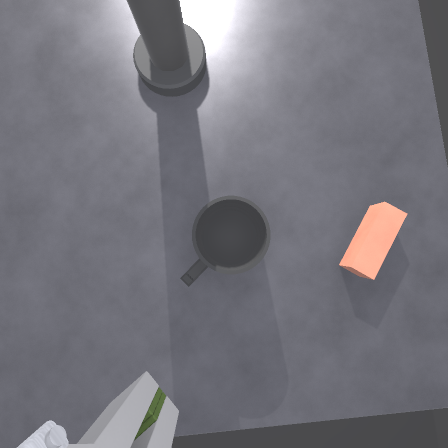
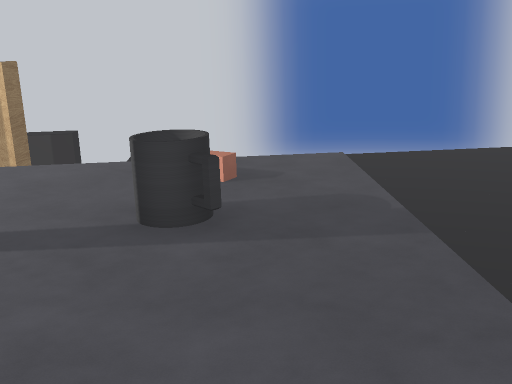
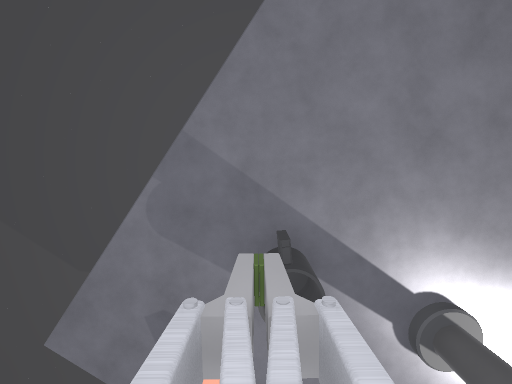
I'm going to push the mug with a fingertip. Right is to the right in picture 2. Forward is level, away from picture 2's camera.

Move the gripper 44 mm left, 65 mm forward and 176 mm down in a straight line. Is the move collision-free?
No
